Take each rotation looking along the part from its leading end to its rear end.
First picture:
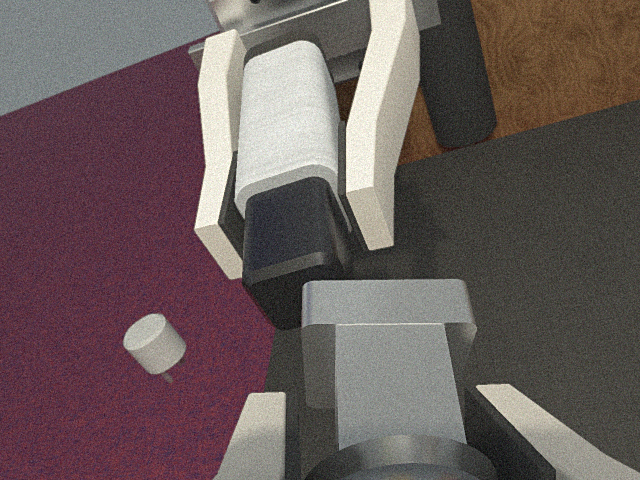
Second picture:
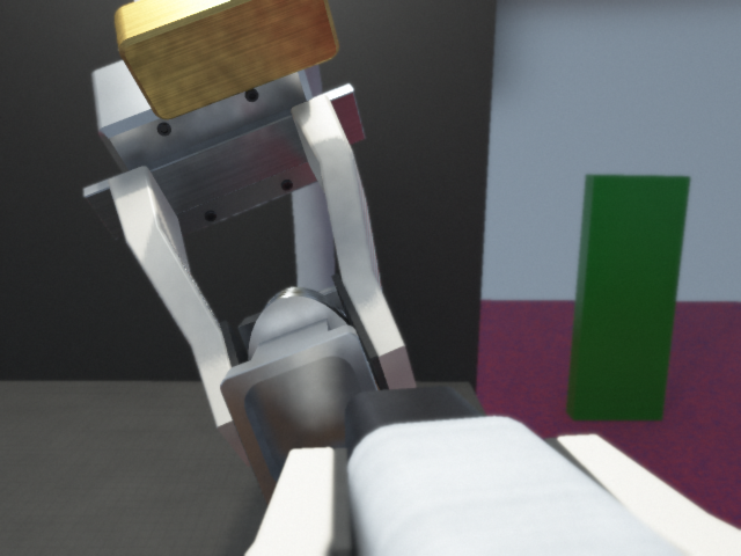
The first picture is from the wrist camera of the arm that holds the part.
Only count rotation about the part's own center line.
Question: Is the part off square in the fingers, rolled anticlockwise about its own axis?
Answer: no
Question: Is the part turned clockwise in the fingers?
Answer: yes
